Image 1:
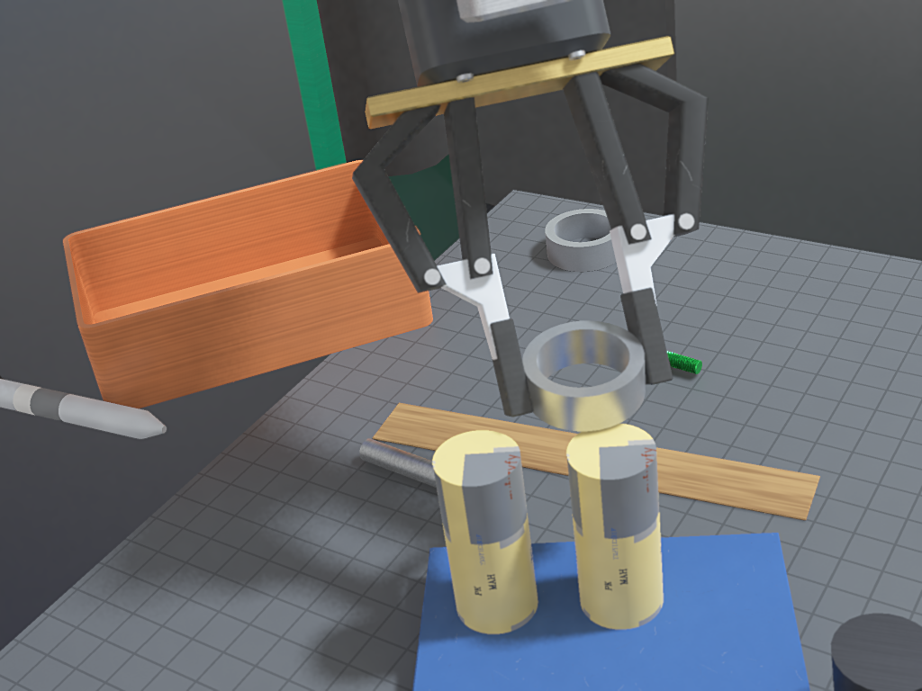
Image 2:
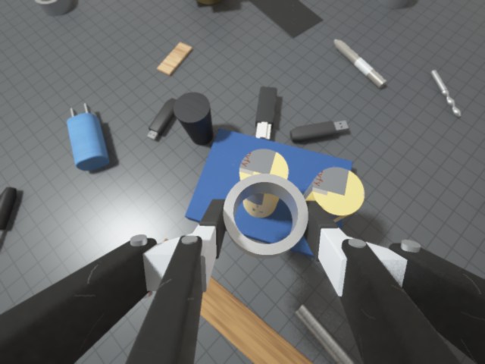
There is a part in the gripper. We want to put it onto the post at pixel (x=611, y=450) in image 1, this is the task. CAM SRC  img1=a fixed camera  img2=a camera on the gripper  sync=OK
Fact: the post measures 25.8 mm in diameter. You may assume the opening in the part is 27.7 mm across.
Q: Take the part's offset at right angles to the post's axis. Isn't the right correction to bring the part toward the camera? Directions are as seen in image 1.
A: Yes

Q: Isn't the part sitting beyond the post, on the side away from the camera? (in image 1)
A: Yes

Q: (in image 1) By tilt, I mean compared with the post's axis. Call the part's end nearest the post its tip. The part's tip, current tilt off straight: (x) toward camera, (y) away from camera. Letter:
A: y

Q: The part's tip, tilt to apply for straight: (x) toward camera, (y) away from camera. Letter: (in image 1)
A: x

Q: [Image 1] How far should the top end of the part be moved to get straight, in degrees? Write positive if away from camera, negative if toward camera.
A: +4°

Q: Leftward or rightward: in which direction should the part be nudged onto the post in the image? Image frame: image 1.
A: Rightward

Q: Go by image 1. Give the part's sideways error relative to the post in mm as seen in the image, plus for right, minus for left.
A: -6.3 mm
